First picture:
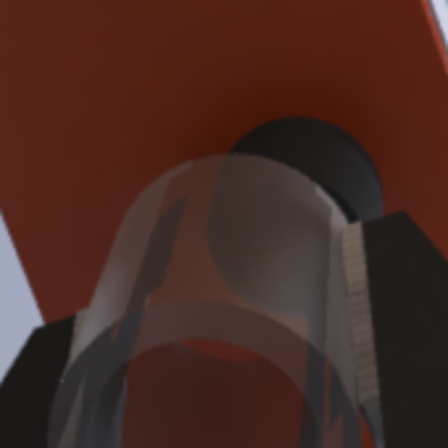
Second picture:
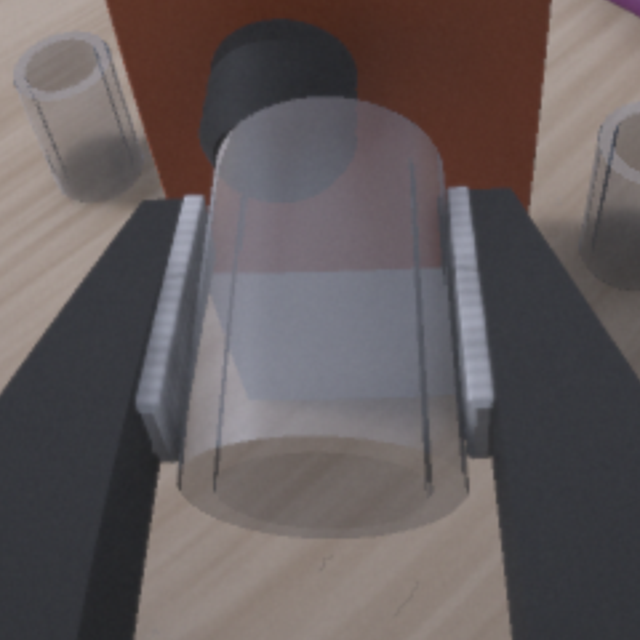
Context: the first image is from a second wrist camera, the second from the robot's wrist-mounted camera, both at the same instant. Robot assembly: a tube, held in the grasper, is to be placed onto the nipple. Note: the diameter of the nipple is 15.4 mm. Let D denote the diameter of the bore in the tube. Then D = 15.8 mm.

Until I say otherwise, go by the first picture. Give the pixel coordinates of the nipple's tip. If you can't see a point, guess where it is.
(294, 244)
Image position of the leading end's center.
(236, 272)
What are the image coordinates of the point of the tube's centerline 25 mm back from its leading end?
(210, 409)
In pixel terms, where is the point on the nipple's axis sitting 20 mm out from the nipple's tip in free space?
(284, 344)
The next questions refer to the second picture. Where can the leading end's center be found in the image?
(329, 176)
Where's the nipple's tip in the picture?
(275, 162)
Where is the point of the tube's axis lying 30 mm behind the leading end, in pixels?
(322, 483)
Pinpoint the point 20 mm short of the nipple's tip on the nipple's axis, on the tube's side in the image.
(261, 346)
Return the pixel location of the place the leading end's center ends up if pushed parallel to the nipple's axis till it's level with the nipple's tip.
(330, 160)
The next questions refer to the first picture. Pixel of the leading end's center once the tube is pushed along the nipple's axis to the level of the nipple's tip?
(237, 263)
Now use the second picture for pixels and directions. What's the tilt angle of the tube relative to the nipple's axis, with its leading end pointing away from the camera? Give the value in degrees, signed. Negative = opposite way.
0.0
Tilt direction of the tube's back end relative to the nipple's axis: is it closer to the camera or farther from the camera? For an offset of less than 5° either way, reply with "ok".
ok
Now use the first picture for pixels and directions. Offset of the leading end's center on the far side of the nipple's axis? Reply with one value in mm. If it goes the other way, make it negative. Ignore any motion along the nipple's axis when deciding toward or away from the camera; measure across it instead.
+2
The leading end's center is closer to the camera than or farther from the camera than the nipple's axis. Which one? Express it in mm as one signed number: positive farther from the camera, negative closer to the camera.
+2
